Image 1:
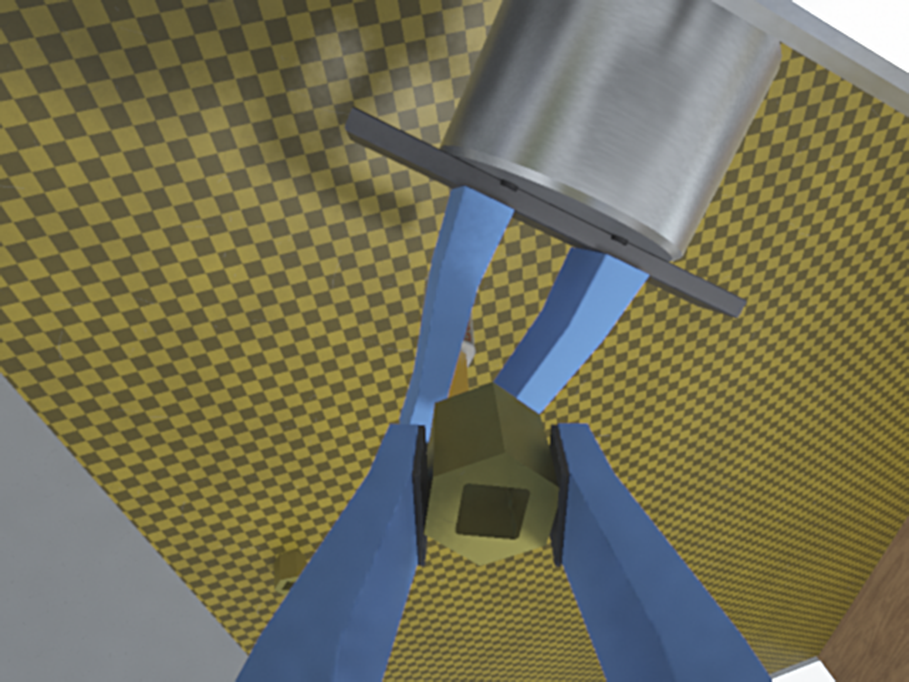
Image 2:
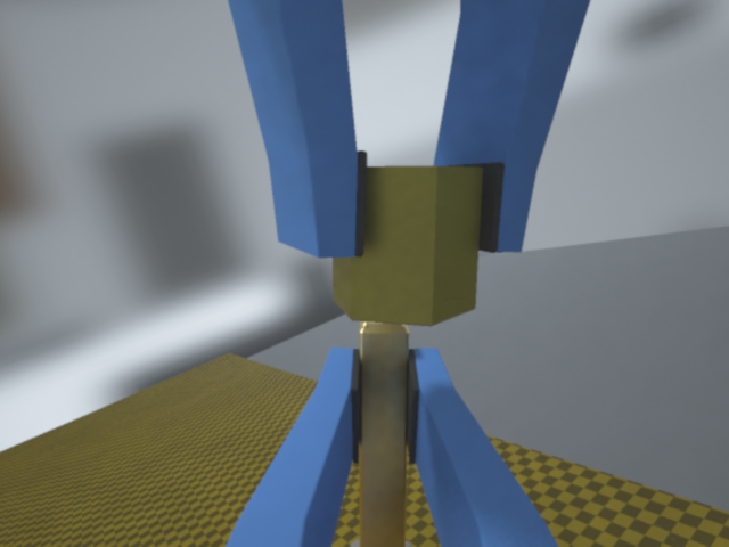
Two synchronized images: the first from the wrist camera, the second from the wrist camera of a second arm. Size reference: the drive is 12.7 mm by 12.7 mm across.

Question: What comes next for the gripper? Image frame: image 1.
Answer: Twist the held adapter 17 deg clockwise, as seen from its rear end. Shift the held adapter 10.3 mm left and 26.0 mm away from the camera. Then push it straight on.
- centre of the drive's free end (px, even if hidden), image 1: [444, 487]
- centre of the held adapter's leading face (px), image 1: [482, 433]
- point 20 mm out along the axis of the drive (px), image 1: [443, 544]
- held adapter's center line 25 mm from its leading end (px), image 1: [491, 506]
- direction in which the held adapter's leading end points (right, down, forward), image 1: [-0.02, -0.43, 0.90]
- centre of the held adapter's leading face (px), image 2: [401, 305]
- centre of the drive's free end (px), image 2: [383, 318]
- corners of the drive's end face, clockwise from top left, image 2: [364, 313], [402, 313], [405, 324], [363, 324]
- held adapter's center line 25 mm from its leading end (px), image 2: [403, 177]
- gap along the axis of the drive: 10.5 mm
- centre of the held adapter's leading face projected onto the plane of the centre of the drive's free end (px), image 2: [401, 355]
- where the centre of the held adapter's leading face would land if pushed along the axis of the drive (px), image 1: [480, 408]
